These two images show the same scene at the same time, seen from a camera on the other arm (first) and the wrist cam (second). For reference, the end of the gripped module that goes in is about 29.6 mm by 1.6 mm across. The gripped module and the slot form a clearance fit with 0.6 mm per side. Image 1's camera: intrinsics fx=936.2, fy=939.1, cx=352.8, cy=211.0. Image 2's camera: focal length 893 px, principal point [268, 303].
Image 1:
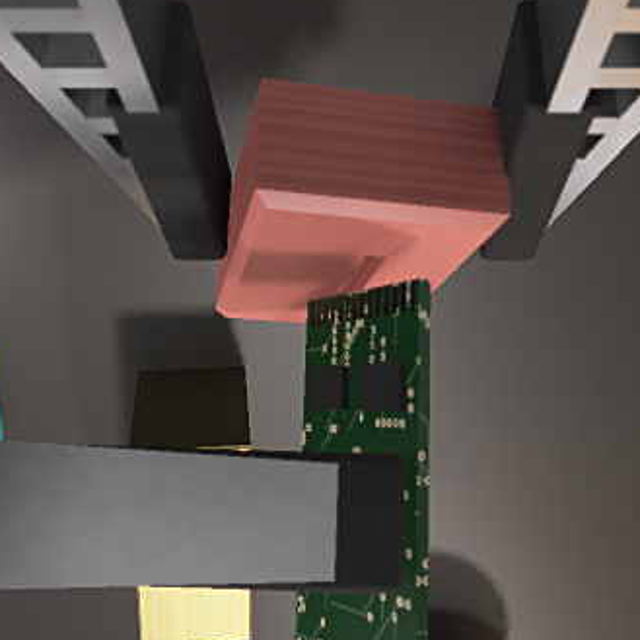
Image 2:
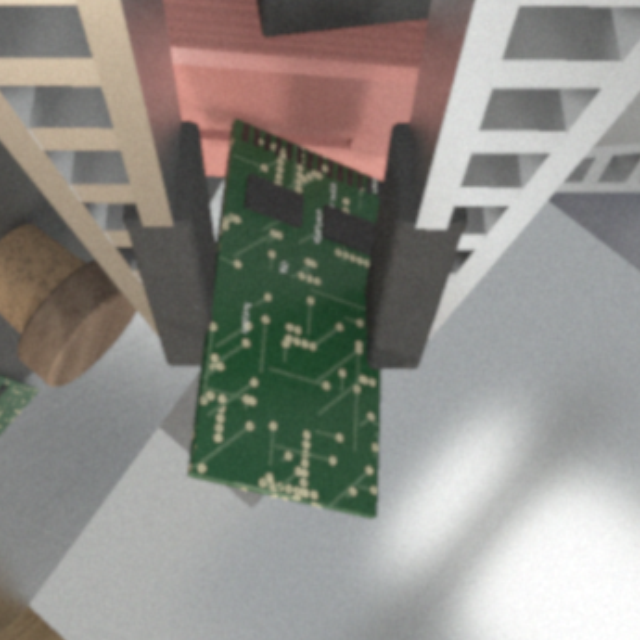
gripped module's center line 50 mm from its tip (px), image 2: [290, 442]
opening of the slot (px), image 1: [351, 291]
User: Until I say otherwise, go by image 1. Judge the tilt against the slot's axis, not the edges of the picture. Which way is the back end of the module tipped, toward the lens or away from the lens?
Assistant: Away from the lens
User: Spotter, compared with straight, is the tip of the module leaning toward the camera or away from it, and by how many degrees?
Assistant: Toward the camera, 10°
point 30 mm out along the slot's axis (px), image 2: [279, 301]
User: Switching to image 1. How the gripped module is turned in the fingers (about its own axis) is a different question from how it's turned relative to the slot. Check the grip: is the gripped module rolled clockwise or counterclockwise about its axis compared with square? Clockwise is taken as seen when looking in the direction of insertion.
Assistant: clockwise
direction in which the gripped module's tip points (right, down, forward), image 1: [0.03, -0.97, 0.22]
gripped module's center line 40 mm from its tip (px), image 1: [355, 606]
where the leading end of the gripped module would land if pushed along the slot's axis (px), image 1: [363, 274]
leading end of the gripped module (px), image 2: [312, 152]
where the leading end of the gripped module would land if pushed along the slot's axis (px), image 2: [310, 141]
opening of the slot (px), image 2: [262, 138]
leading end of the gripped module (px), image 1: [363, 290]
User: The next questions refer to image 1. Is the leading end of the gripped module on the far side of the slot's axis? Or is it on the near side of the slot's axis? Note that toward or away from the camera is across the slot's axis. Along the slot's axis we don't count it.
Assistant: near side
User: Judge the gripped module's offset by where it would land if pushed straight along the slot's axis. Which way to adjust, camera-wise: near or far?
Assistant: Far.
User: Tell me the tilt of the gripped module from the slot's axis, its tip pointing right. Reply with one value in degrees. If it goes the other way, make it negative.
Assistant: +1
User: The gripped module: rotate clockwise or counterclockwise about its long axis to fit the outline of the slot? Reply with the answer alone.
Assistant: counterclockwise
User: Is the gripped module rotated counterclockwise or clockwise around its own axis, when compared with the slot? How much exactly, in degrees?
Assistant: clockwise, 18°
